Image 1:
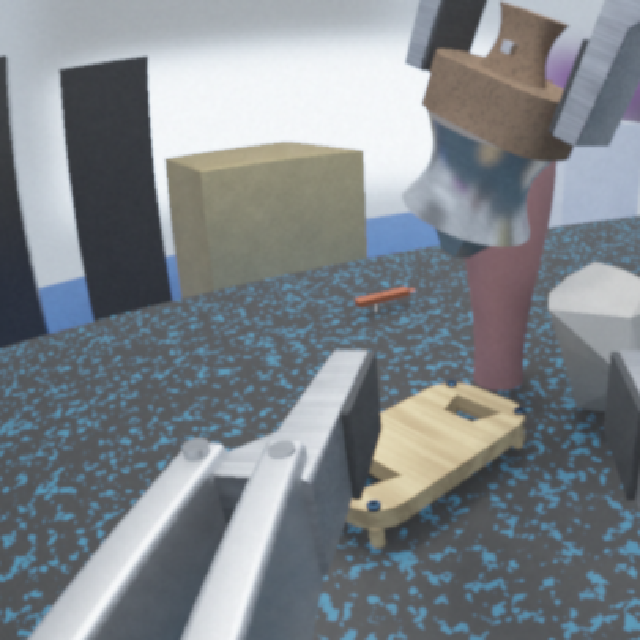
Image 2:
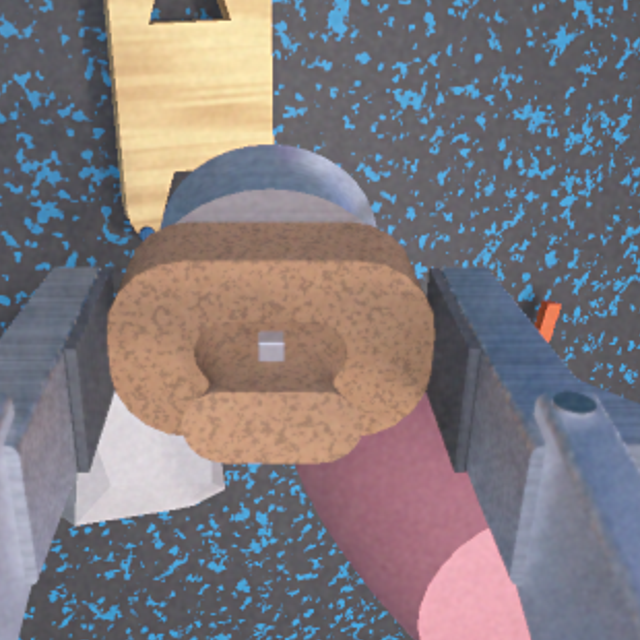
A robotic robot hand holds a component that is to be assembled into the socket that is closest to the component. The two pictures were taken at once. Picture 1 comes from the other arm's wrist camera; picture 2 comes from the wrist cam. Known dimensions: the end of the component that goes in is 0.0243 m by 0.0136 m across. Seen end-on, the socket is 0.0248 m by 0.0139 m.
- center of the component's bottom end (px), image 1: (453, 251)
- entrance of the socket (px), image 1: (468, 409)
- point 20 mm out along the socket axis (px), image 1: (468, 365)
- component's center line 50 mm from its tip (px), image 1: (497, 119)
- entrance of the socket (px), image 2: (199, 191)
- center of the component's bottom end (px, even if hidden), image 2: (267, 219)
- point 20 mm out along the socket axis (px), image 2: (217, 208)
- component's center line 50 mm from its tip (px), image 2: (269, 312)
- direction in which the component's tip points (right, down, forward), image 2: [0.00, -0.42, 0.91]
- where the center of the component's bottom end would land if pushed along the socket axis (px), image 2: (190, 155)
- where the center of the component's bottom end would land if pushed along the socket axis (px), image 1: (453, 422)
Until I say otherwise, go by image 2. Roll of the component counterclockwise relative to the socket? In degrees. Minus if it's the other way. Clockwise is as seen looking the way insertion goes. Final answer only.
-0.8
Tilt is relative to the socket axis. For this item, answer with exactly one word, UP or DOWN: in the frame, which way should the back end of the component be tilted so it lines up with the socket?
UP
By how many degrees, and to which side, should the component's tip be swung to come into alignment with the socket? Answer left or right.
19.5 degrees, left
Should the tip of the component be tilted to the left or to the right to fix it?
The tip should be tilted to the left.
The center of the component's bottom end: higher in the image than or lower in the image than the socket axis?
higher
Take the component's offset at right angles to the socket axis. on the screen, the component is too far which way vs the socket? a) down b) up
b
